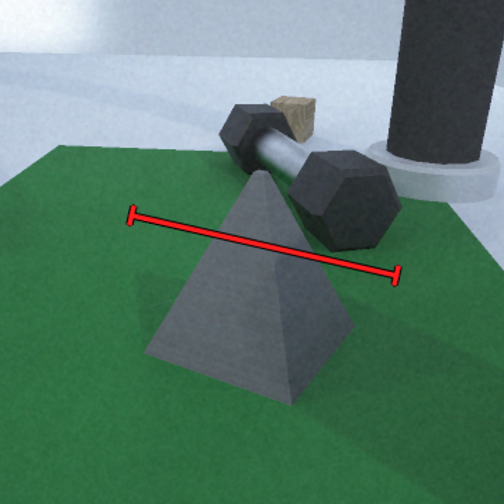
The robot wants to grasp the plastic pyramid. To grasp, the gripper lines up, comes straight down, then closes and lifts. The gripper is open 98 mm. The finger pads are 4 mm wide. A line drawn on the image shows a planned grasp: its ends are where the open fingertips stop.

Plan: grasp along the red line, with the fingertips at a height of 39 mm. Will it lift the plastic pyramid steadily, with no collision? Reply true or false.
true
